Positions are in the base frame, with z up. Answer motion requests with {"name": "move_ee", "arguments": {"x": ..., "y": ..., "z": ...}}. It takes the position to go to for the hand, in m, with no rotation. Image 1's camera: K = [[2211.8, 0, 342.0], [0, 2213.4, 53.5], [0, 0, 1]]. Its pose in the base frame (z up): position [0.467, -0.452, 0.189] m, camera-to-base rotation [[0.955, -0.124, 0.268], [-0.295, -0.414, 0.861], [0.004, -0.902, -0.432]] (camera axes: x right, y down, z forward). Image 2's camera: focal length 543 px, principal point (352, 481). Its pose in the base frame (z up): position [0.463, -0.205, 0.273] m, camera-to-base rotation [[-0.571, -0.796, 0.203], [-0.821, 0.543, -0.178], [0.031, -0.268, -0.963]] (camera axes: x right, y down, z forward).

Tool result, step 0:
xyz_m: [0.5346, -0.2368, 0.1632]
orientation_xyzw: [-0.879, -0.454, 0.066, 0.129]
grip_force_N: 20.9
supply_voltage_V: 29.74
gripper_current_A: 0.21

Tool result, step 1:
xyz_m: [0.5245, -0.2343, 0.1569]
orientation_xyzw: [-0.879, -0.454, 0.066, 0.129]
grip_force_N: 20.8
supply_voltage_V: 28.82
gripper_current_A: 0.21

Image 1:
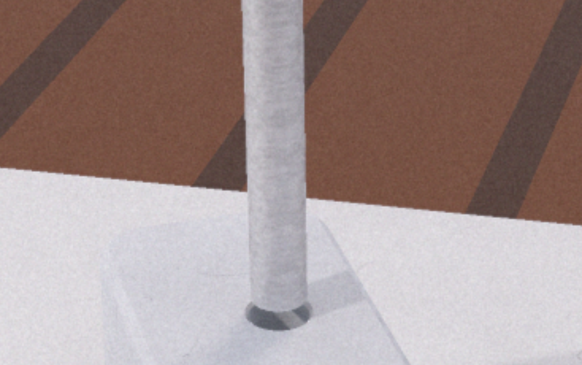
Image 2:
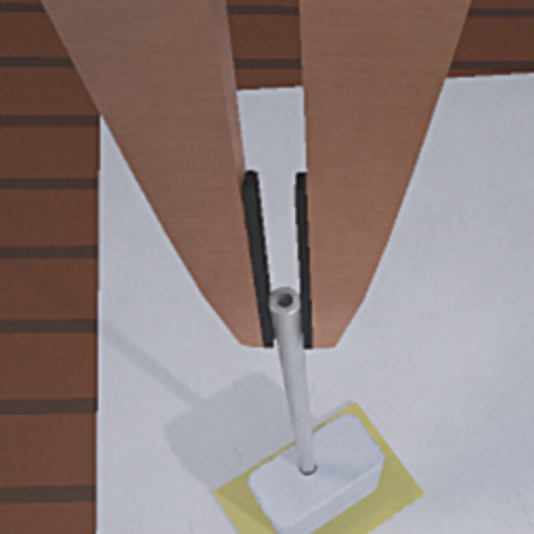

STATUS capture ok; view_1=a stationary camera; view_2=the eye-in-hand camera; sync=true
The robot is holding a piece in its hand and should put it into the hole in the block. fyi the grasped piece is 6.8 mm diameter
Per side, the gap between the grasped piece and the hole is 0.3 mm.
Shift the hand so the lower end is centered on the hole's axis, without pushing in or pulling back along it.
{"name": "move_ee", "arguments": {"x": 0.5245, "y": -0.2343, "z": 0.1569}}
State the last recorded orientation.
[-0.879, -0.454, 0.066, 0.129]
